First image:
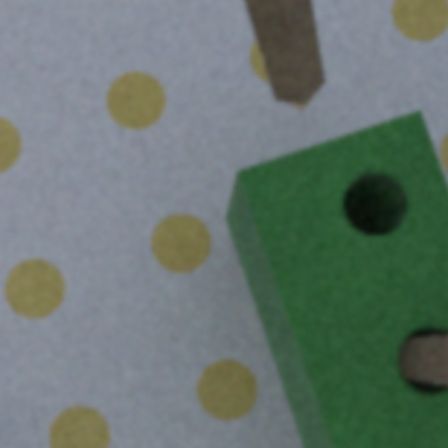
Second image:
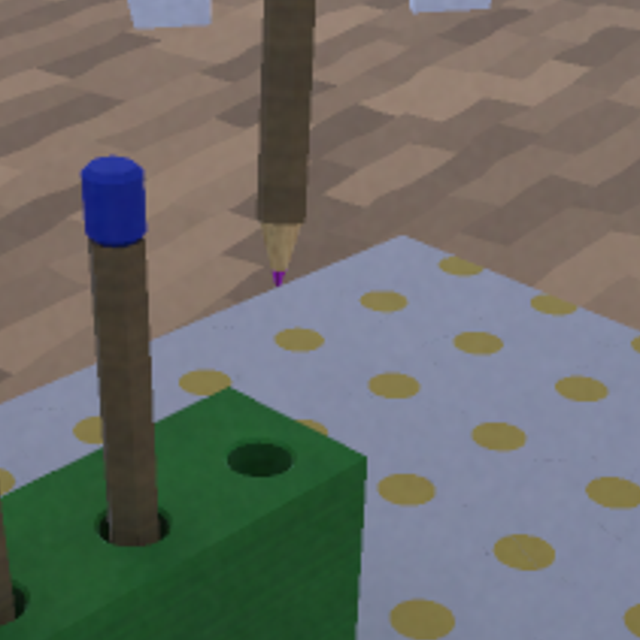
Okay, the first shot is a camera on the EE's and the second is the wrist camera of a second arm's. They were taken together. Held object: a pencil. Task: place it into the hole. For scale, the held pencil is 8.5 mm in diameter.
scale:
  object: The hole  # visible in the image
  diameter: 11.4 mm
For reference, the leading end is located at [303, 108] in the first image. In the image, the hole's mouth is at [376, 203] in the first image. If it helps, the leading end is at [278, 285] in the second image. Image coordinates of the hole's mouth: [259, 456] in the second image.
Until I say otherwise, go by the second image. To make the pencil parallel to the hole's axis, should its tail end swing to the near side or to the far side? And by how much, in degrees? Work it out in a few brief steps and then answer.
If it were straight, the pencil would be seen about 65° from end-on
It's seen about 79° from end-on
Its tail end leans 79 - 65 = 14° to the far side, so its leading end points to the near side
=> 14° to the near side

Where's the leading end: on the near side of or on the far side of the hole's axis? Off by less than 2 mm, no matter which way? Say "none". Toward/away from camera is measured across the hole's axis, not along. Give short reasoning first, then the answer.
The second image: leading end at [278, 285], hole at [259, 456]
The first image: leading end at [303, 108], hole at [376, 203]
Let g be the gap along the axis, d the offset away from the second image's camera, and s the offset to the right in the second image
s ≈ 2.8 mm
In the second image it looks 29.4 mm out along the axis: 0.85 g + 0.53 d = 29.4
In the first image it looks -18.4 mm across the axis (down is positive): -0.92 d - 0.4 s = -18.4
Solving: g = 22.9 mm, d = 18.8 mm
=> Far side

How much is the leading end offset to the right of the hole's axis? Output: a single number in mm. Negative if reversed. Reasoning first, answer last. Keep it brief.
Leading end at [278, 285], hole at [259, 456]
Gap along the axis ≈ 22.9 mm
Pushed straight in, it lands at [276, 402]
Its miss has a component of 15.7 px right
Scale that way ≈ 5.65 px/mm
Offset = 15.7 / 5.65 = 2.8 mm
=> 2.8
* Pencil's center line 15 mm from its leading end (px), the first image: [293, 67]
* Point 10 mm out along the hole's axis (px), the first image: [388, 194]
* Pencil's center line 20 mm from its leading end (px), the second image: [283, 164]
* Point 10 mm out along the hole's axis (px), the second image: [260, 406]
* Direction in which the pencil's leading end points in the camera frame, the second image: [-0.05, 0.90, 0.43]
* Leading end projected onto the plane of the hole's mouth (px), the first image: [287, 141]

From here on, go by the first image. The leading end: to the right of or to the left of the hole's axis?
Left

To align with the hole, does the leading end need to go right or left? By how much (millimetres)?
15.4 mm right

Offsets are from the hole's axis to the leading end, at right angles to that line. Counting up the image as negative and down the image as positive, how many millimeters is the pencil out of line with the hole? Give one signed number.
-11.1 mm

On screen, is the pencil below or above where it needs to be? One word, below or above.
above
